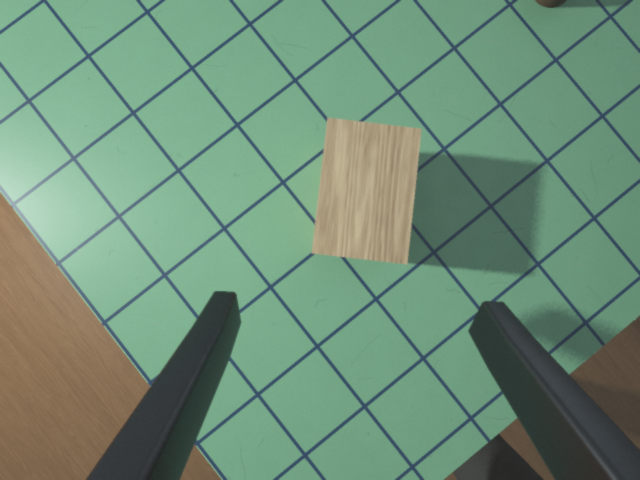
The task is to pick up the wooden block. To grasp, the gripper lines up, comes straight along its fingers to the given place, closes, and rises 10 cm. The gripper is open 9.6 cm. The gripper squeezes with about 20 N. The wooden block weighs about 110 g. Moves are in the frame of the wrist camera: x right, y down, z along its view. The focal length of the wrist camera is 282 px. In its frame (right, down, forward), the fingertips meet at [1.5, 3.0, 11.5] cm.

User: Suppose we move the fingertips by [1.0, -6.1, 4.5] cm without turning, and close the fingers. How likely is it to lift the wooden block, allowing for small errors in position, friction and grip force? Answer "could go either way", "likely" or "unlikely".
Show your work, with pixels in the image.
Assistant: Open fingertips: [280, 181] and [449, 188]
Their height above the table: 4.1 cm
Way in: clear.
The fingers overlap it by 1.3 cm from their tips.
Width at the pads: 5.3 cm
Once gripped, the pads press on it about 5° from head-on.
Weight: about 110 g
Center of mass: [360, 198]
The pads can hold that.
Answer: likely

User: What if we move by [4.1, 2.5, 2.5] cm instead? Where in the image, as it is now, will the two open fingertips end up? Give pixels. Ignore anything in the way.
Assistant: [337, 347] and [531, 354]

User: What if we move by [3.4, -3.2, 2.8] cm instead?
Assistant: [322, 232] and [510, 240]

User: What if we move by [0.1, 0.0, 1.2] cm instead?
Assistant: [248, 302] and [461, 310]

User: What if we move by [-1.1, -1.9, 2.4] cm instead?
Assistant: [229, 258] and [424, 265]

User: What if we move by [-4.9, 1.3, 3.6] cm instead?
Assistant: [167, 316] and [346, 323]

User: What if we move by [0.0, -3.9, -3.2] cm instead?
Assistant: [208, 203] and [533, 216]

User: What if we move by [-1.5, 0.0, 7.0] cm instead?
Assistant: [247, 283] and [393, 288]

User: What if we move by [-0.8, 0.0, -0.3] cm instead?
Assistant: [216, 310] and [457, 319]
